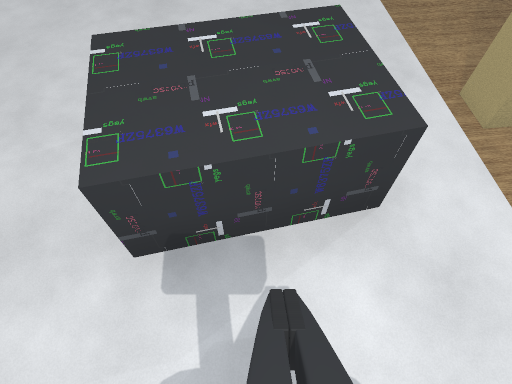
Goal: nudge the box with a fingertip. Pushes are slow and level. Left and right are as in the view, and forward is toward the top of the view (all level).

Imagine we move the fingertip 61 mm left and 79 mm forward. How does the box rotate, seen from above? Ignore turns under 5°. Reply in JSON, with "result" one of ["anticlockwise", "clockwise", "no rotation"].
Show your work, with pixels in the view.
The push goes from (282, 306) to (175, 172).
In the view, it goes mostly up.
The center of mass is at (242, 124). Projected to the push's height, it's at (243, 151).
The push's line passes left of the center of mass.
Pushing up, left of the center of mass, turns it clockwise.
Answer: {"result": "clockwise"}

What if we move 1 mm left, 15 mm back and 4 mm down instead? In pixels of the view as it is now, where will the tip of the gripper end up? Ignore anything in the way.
(281, 341)

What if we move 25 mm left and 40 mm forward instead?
(232, 230)
